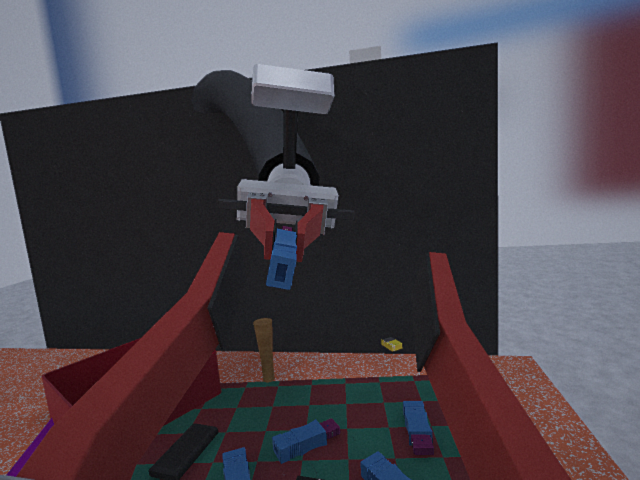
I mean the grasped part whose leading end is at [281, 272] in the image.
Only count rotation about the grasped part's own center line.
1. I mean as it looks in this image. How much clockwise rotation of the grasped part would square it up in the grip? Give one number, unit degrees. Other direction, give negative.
-6
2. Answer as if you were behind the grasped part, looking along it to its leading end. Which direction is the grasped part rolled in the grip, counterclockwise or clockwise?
counterclockwise
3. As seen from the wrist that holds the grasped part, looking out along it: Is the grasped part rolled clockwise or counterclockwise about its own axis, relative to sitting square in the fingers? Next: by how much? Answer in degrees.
6° counterclockwise
